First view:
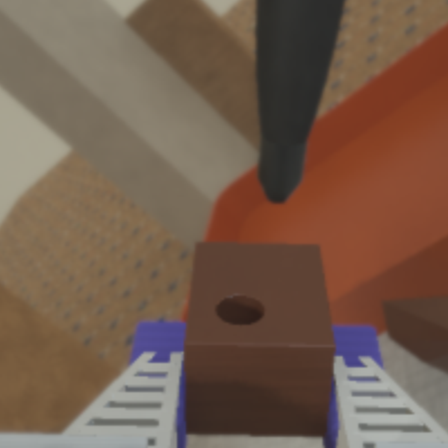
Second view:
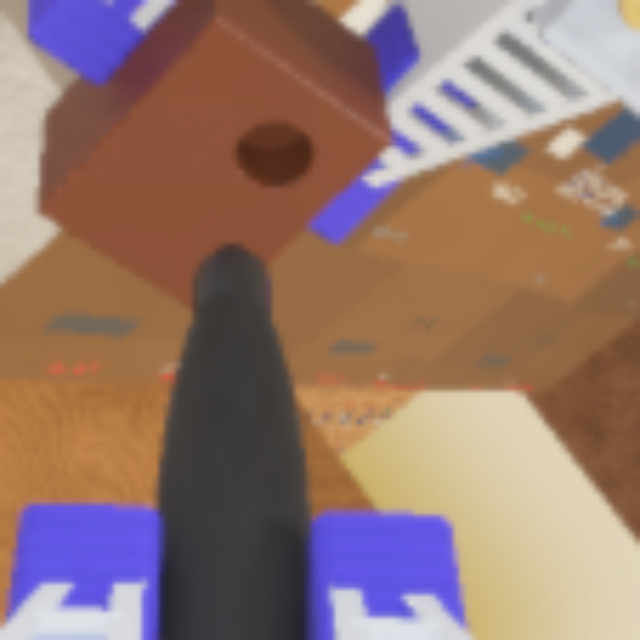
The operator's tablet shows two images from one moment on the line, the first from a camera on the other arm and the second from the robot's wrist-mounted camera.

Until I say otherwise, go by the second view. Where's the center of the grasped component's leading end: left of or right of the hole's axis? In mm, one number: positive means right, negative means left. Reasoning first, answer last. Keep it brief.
Tip at (231, 256), hole at (274, 155)
Gap along the axis ≈ 16.3 mm
Pushed straight in, it lands at (224, 141)
Its miss has a component of 48.4 px left
Scale that way ≈ 11.92 px/mm
Offset = 48.4 / 11.92 = 4.1 mm
=> -4.1
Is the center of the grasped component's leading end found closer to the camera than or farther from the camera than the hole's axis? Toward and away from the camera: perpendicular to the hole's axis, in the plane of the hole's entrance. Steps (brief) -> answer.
The second view: tip at (231, 256), hole at (274, 155)
The first view: tip at (276, 199), hole at (240, 309)
Let g be the gap along the axis, d the offset away from the second view's camera, and s the offset to the right in the second view
s ≈ -4.1 mm
In the second view it looks 7.4 mm out along the axis: 0.55 g + 0.83 d + 0.02 s = 7.4
In the first view it looks 13.9 mm out along the axis: 0.8 g + 0.43 d - 0.42 s = 13.9
Solving: g = 16.1 mm, d = -1.7 mm
=> closer
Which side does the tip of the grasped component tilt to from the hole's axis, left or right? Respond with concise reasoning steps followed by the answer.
Tip at (231, 256)
30 mm back along its center line: (233, 522)
If it were straight, that would be at (249, 538)
The difference has a component of 14.7 px left
At about 15.82 px/mm, that's 14.7 / 15.82 = 0.9 mm
Its back end leans asin(0.9 / 30) = 2° that way, so its tip points right
=> right
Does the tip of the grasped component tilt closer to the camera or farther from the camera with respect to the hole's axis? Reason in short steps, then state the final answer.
If it were straight, the grasped component would be seen about 37° from end-on
It's seen about 34° from end-on
Its back end leans 37 - 34 = 3° closer to the camera, so its tip points farther from the camera
=> farther
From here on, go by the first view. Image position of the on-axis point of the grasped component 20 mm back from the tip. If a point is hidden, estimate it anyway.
(295, 44)
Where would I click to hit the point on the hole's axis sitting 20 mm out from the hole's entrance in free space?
(244, 177)
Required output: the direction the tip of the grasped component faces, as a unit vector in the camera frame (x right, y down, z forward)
[-0.08, 0.85, 0.52]
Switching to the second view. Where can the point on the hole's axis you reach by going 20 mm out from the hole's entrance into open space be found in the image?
(289, 301)
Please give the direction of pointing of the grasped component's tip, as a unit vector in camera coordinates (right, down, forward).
[0.01, -0.53, 0.85]
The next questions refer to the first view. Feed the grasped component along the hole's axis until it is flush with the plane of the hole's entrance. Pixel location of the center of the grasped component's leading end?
(271, 303)
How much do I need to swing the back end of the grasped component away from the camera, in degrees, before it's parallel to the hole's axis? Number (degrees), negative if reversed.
1
